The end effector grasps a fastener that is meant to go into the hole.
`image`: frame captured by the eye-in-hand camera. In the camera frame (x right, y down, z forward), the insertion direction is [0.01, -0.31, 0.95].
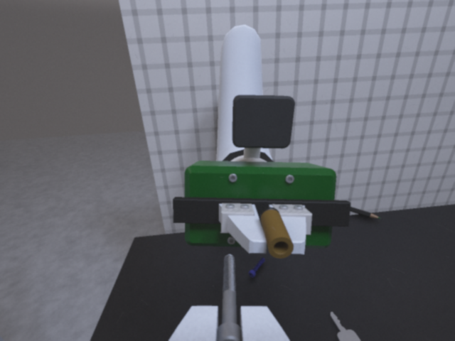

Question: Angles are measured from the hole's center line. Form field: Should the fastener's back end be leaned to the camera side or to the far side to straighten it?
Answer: The back end should be leaned 3.0° to the far side.
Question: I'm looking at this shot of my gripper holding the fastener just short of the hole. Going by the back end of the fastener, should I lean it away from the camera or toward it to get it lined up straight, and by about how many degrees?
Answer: Away from the camera, 3.0°
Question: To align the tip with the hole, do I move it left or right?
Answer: Right
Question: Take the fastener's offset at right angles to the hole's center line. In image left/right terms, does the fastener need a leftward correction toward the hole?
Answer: No
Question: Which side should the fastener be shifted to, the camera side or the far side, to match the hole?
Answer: The camera side, 1.4 mm.
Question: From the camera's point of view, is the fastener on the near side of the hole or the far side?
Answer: The far side.
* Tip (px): (229, 258)
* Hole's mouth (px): (281, 247)
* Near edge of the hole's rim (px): (280, 242)
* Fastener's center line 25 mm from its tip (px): (229, 320)
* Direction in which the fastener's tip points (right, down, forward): [0.01, -0.26, 0.97]
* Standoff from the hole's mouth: 0.2 mm
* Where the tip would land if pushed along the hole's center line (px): (229, 258)
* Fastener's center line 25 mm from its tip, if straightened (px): (229, 324)
